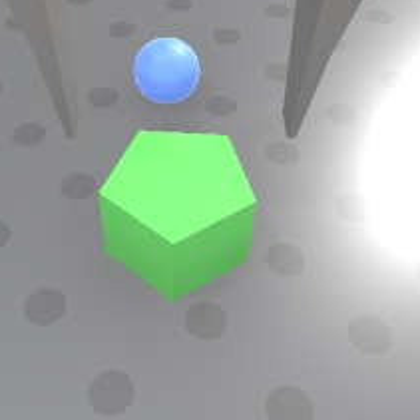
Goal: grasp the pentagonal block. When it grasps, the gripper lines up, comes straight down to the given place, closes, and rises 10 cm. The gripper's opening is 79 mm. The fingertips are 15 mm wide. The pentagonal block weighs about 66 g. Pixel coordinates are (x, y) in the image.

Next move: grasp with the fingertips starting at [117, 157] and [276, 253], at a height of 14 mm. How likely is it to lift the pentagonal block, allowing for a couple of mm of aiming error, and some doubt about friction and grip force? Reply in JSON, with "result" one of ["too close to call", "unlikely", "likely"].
{"result": "likely"}
